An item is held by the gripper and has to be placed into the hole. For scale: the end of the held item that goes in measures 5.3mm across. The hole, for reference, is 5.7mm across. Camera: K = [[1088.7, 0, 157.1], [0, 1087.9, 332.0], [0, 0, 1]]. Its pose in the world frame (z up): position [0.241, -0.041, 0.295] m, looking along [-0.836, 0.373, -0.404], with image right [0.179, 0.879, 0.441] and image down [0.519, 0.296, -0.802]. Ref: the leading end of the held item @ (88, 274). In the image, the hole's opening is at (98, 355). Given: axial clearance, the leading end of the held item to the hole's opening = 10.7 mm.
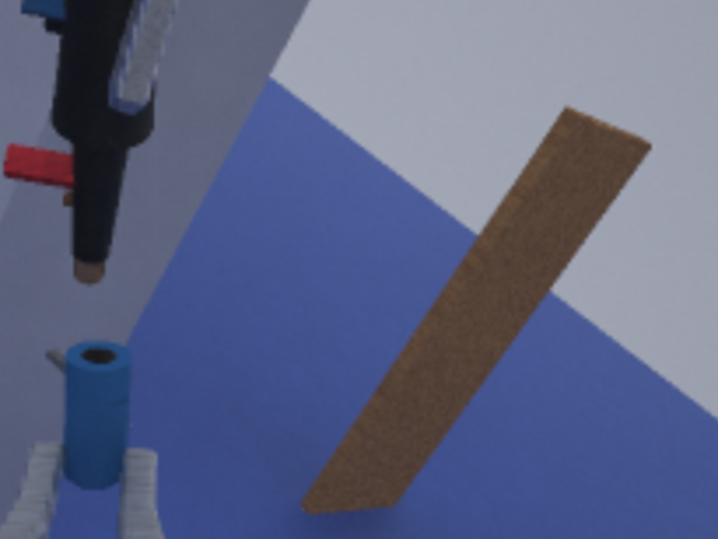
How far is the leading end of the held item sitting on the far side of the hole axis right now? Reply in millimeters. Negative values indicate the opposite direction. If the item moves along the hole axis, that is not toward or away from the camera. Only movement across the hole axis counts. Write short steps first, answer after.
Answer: Leading end at (88, 274), hole at (98, 355)
Gap along the axis ≈ 10.7 mm
Pushed straight in, it lands at (86, 330)
Its miss has a component of 24.3 px away from the camera
Scale that way ≈ 2.61 px/mm
Offset = 24.3 / 2.61 = 9.3 mm
Answer: 9.3
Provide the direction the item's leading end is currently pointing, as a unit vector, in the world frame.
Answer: [-0.24, 0.37, -0.90]
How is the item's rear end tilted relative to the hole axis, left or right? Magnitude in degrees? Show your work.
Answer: Leading end at (88, 274)
30 mm back along its center line: (101, 127)
If it were straight, that would be at (94, 100)
The difference has a component of 8.8 px right
At about 6.46 px/mm, that's 8.8 / 6.46 = 1.4 mm
Its rear end leans asin(1.4 / 30) = 3° that way, so its leading end points left
Answer: right, 3°
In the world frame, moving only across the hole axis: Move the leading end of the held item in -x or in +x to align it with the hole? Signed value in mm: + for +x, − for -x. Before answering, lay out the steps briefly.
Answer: Move right ≈ 2.2 mm, along [0.15, 0.91, 0.39]
Move away from the camera ≈ -9.3 mm, along [-0.98, 0.17, -0.03]
x: 2.2 × 0.15 + -9.3 × -0.98 = 9.4 mm
Answer: 9.4
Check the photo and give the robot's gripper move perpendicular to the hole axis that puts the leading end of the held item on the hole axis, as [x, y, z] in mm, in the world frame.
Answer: [9.5, 0.4, 1.1]
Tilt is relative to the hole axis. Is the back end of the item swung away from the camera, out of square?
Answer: No
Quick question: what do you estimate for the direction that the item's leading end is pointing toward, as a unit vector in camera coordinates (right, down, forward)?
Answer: [-0.11, 0.70, 0.70]
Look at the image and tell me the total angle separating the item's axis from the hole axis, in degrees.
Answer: 19°
